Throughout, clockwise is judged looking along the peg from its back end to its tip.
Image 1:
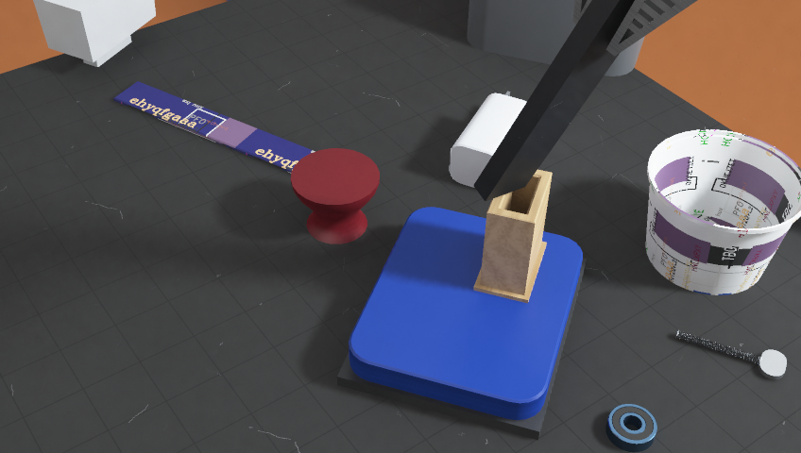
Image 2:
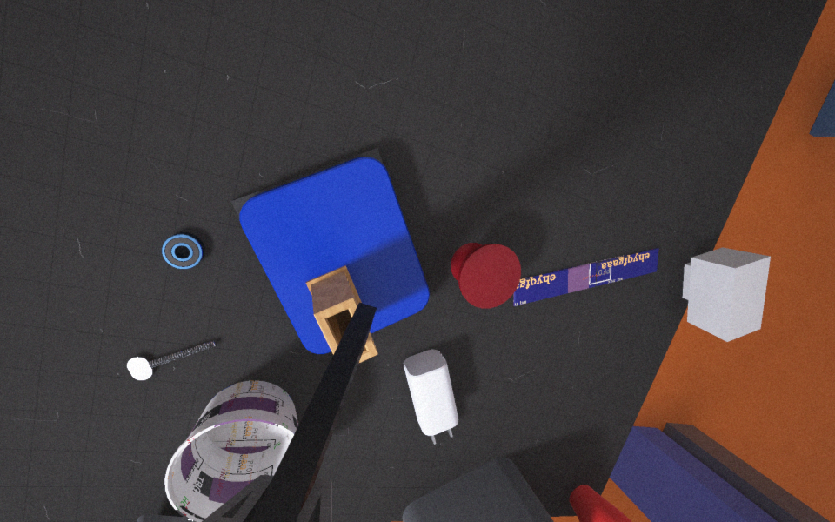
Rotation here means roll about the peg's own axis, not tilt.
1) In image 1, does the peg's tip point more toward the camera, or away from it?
Away
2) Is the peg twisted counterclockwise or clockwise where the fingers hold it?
Clockwise
